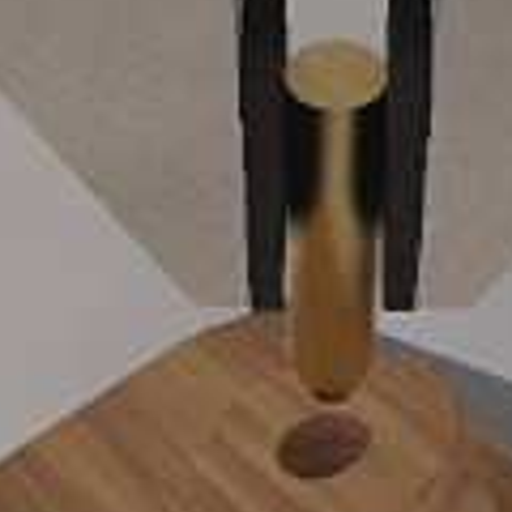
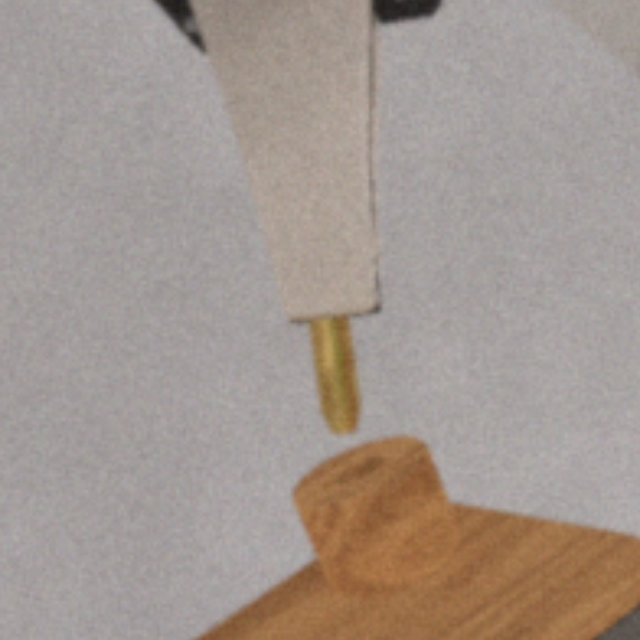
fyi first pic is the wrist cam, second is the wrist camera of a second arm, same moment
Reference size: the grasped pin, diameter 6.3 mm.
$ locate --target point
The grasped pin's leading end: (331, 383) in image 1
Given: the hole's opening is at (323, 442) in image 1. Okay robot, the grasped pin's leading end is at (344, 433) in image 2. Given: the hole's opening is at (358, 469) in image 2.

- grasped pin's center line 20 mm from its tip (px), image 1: (334, 195)
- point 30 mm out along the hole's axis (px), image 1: (191, 116)
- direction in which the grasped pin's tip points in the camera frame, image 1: [0.01, 0.63, 0.78]
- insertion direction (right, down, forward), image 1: [0.30, 0.75, 0.59]
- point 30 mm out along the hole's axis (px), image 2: (284, 286)
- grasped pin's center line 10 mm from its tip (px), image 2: (335, 366)
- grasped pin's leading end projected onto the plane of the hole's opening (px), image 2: (357, 464)
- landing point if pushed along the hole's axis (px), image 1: (351, 435)
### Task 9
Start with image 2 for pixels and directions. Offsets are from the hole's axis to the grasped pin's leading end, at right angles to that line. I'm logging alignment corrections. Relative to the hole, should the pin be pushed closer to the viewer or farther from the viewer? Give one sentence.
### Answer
It should be pushed closer to the viewer.
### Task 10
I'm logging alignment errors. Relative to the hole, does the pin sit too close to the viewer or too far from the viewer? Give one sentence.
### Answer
It sits too far from the viewer.
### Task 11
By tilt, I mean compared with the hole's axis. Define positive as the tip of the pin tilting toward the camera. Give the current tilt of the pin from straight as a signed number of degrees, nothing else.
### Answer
16.1
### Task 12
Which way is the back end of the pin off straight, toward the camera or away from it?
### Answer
Away from the camera, by 16.1°.
